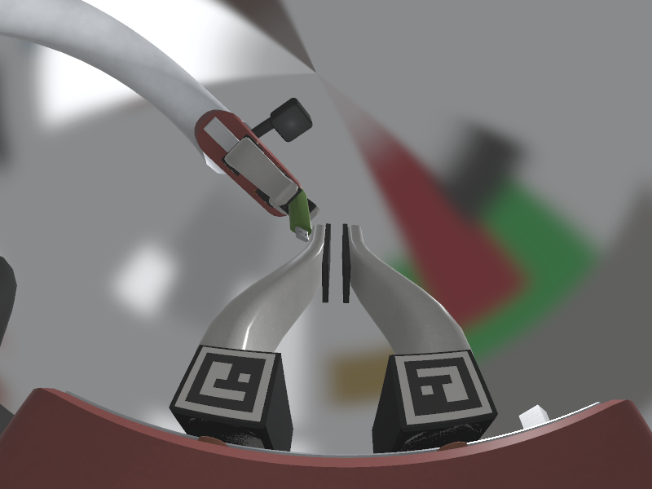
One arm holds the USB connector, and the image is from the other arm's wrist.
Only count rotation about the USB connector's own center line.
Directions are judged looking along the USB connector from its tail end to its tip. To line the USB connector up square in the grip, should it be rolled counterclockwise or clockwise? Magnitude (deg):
15° counterclockwise
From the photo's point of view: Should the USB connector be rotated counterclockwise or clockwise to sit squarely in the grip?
clockwise
